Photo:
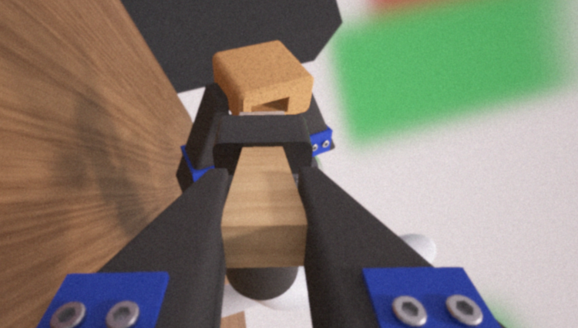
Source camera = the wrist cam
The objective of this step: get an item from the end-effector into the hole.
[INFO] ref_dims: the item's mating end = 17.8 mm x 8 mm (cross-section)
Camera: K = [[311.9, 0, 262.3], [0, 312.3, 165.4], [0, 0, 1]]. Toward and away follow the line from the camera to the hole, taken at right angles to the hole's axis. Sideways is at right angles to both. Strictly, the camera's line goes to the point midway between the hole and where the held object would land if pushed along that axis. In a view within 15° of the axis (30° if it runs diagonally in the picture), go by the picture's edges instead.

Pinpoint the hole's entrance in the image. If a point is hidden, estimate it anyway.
(269, 109)

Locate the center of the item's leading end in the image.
(262, 120)

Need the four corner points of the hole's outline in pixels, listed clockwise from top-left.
(251, 107), (289, 97), (287, 112), (250, 122)

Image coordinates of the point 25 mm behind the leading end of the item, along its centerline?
(262, 153)

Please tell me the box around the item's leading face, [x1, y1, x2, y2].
[240, 111, 282, 128]

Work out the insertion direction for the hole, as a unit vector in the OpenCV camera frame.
[-0.43, -0.71, 0.57]

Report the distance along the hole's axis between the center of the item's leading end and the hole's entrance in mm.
9 mm

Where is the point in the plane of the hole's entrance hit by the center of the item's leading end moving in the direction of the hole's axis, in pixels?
(252, 106)

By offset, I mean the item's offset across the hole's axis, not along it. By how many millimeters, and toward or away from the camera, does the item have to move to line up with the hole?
8 mm away from the camera.

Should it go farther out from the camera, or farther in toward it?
Farther out from the camera, 8 mm.

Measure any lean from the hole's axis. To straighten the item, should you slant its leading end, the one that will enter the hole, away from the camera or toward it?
toward

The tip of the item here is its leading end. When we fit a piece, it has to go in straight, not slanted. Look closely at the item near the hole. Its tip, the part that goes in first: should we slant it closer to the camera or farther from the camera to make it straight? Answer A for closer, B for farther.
A

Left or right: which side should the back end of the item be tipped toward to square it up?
Right

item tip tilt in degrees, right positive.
14

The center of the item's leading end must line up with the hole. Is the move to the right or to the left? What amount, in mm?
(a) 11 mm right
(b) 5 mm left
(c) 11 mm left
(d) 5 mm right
d
